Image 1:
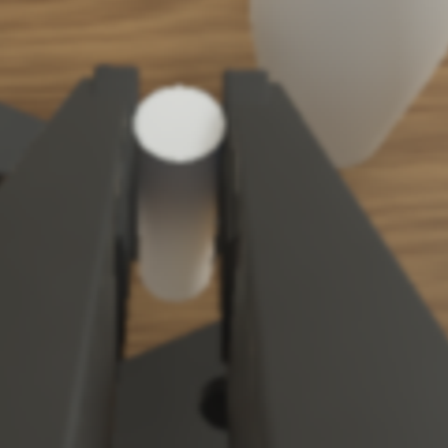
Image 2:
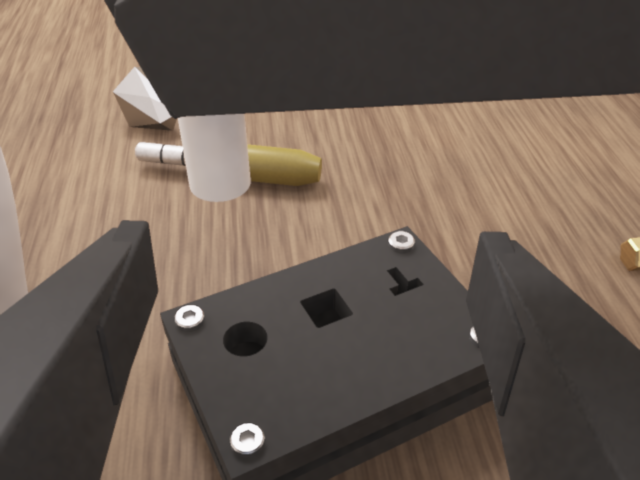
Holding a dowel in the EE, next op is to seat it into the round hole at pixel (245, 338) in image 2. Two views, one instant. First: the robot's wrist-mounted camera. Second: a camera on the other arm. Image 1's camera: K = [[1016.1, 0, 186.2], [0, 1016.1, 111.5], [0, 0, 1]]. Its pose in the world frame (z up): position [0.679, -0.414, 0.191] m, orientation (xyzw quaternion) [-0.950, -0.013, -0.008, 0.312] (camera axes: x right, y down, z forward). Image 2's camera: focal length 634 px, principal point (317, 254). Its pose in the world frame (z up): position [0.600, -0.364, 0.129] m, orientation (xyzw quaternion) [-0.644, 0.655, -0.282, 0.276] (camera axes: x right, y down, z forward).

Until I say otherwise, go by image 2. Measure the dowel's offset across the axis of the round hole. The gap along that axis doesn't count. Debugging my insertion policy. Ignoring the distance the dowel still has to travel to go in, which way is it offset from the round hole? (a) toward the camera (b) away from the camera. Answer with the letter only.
a
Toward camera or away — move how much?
10 mm away from the camera.
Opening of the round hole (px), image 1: (226, 402)
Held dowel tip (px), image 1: (175, 269)
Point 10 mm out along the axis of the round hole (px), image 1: (229, 381)
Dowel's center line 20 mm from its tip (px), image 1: (177, 190)
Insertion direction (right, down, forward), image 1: [-0.02, 0.59, 0.80]
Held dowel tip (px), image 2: (220, 182)
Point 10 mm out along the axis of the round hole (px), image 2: (241, 308)
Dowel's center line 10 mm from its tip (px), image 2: (212, 127)
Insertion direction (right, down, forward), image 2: [0.00, 0.72, 0.69]
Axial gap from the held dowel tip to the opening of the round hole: 50 mm
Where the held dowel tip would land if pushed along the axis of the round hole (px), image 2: (245, 374)
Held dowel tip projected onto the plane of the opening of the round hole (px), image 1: (171, 404)
